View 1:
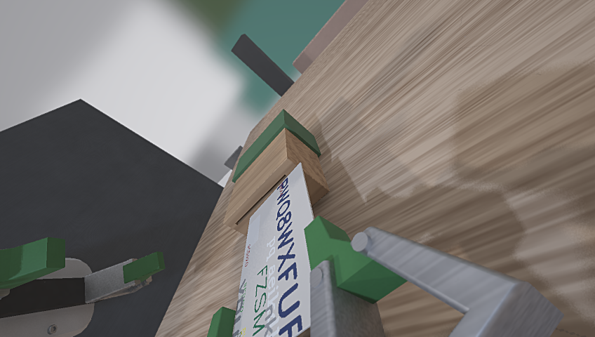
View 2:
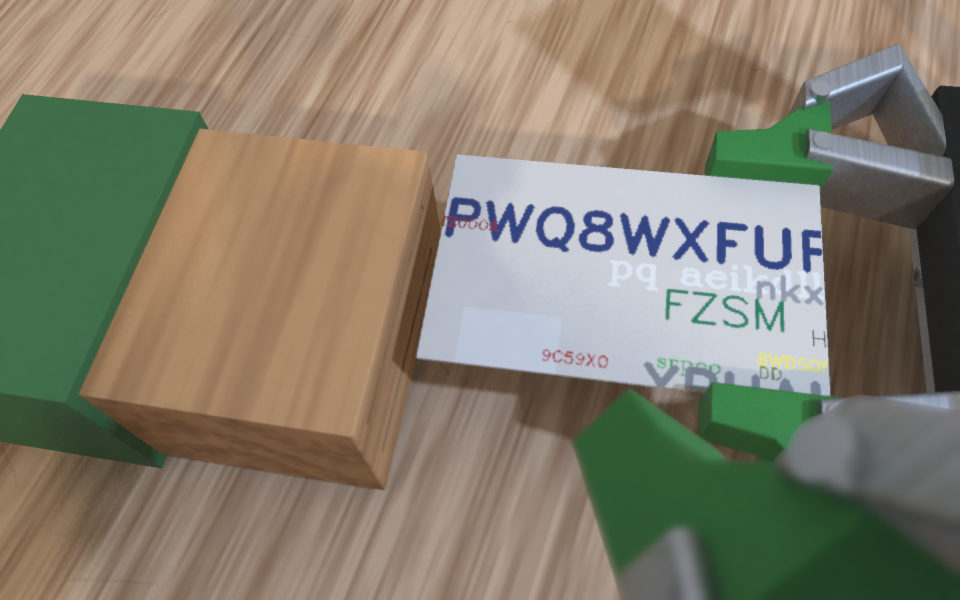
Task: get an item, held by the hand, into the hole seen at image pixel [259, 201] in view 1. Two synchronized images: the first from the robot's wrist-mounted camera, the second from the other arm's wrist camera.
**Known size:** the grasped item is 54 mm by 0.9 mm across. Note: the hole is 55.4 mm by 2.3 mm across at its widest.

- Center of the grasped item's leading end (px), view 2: (437, 250)
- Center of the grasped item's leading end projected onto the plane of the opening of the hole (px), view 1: (274, 186)
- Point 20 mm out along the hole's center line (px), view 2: (485, 318)
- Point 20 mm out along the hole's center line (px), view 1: (257, 221)

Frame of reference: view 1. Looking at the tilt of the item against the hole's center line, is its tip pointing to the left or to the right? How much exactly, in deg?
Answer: Left, 1°
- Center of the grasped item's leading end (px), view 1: (274, 191)
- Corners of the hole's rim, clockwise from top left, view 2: (422, 203), (423, 209), (368, 425), (366, 422)

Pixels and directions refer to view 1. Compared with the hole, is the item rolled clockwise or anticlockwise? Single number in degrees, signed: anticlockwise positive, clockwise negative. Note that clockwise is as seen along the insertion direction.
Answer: 3

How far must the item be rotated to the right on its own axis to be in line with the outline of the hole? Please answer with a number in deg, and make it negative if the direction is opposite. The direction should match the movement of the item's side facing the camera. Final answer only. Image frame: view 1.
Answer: 3
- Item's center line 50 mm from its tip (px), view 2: (656, 272)

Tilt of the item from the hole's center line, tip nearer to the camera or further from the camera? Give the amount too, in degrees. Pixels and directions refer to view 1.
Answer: Further, 1°

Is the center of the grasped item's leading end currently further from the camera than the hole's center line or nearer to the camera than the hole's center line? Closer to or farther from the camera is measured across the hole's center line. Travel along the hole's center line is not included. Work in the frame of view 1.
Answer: Nearer

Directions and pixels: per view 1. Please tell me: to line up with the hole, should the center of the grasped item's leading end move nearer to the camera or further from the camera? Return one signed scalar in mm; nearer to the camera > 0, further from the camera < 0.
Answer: -13
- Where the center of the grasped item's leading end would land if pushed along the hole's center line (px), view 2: (412, 247)
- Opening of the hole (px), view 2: (397, 306)
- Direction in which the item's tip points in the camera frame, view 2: [-0.99, -0.11, 0.12]
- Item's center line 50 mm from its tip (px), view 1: (273, 255)
